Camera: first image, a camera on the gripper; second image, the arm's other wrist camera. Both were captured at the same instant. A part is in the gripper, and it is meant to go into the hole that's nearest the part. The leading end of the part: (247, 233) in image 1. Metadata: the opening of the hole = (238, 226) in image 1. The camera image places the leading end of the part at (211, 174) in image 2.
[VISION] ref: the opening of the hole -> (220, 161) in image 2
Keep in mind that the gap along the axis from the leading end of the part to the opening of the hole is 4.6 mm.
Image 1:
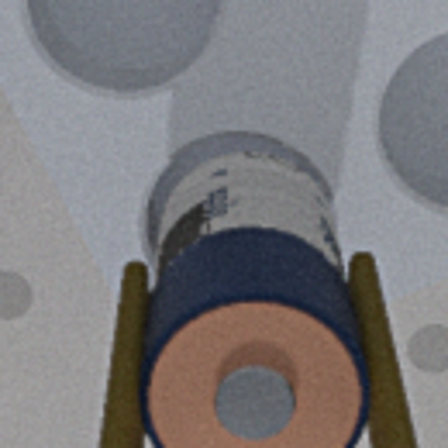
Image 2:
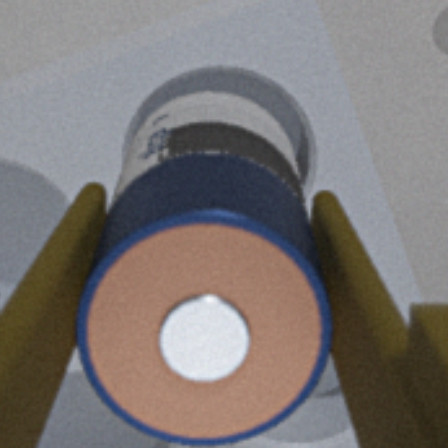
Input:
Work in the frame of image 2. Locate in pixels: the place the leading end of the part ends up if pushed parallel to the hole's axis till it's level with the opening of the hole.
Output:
(210, 165)
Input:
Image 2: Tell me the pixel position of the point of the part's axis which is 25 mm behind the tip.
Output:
(208, 238)
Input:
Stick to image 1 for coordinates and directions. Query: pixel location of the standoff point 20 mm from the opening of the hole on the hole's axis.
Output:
(234, 279)
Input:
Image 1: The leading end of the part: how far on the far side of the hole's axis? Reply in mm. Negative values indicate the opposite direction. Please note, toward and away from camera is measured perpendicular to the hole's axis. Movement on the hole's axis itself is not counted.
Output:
-0.7
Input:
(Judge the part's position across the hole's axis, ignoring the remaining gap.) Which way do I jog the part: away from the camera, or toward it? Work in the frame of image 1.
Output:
away
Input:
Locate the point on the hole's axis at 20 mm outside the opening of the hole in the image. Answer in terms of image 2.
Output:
(224, 207)
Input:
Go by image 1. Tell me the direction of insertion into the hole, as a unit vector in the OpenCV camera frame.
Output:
[0.05, -0.27, 0.96]
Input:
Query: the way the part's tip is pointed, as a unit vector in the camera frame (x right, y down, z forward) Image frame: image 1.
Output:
[0.01, -0.27, 0.96]
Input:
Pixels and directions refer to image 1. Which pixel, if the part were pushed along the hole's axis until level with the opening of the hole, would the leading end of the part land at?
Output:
(247, 222)
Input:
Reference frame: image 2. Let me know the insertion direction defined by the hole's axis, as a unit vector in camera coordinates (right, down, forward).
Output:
[-0.07, -0.24, 0.97]
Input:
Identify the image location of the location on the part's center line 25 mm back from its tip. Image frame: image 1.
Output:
(250, 304)
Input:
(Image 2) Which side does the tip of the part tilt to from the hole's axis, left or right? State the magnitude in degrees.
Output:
2.0° right
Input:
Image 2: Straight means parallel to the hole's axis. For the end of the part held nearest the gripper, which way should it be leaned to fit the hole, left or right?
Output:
right
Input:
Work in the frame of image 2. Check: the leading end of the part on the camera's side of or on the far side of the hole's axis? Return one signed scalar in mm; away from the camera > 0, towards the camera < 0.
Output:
0.4
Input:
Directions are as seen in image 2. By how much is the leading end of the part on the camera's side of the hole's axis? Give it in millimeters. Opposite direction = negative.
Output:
-0.4
